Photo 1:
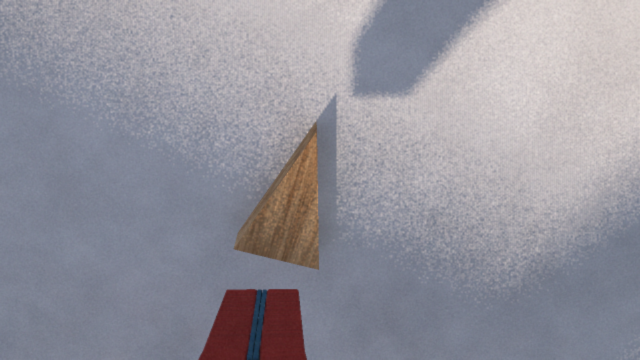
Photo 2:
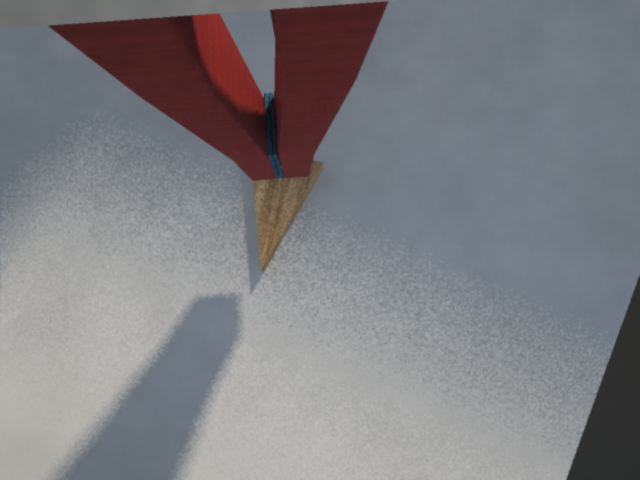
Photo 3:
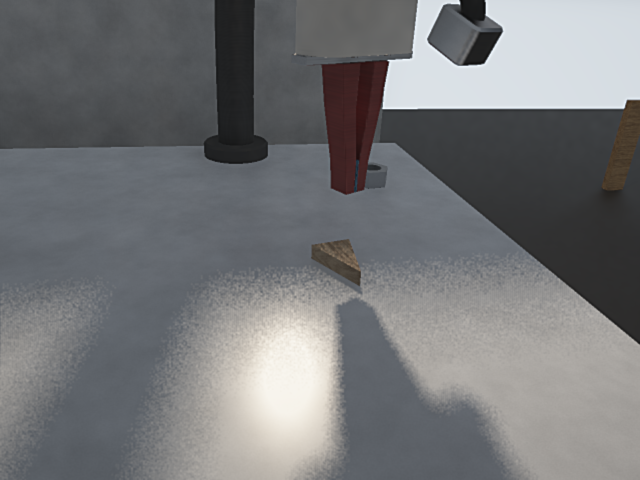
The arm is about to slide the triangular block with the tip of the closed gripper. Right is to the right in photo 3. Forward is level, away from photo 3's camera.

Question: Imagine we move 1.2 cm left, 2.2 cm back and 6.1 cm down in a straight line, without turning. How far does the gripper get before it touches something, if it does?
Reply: About 6.1 cm
